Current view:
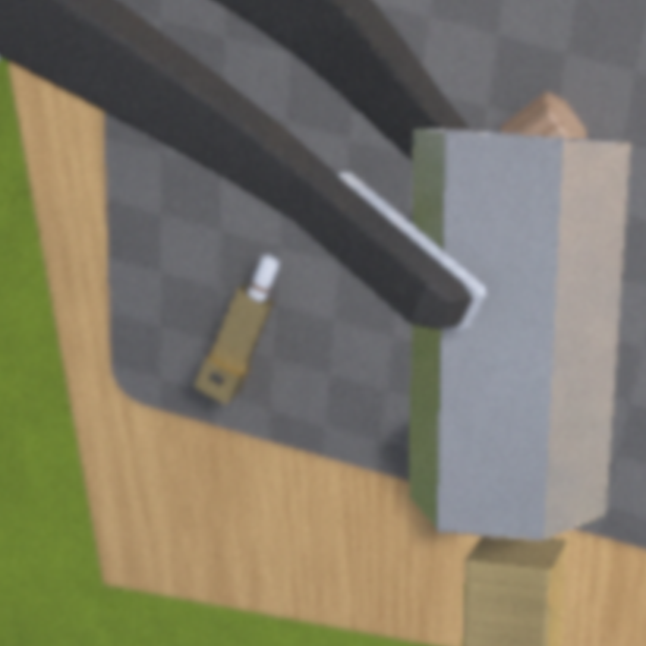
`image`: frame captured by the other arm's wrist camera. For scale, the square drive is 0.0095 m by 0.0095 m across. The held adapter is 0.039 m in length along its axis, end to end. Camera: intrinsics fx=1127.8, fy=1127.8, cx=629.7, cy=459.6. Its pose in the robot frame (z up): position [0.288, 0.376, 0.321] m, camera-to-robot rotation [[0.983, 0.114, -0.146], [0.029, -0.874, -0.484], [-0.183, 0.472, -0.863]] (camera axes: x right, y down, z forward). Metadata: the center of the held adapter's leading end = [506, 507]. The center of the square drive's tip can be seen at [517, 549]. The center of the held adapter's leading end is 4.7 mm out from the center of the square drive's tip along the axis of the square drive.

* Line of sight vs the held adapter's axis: 71 degrees
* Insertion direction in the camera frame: [-0.07, 0.96, 0.28]

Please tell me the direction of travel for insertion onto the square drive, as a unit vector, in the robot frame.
[0.00, -0.98, 0.22]

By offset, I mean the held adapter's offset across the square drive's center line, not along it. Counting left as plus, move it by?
-1.3 mm
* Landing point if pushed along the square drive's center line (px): [505, 548]

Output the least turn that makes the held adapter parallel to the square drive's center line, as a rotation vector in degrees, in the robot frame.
[0, 0, 0]
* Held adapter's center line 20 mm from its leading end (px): [514, 323]

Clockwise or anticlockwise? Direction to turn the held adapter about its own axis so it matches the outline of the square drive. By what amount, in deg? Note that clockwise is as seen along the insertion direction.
4 degrees clockwise

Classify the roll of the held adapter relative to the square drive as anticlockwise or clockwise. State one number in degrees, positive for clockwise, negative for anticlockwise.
-4

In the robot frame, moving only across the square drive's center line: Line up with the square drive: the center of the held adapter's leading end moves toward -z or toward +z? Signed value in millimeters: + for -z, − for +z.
0.1
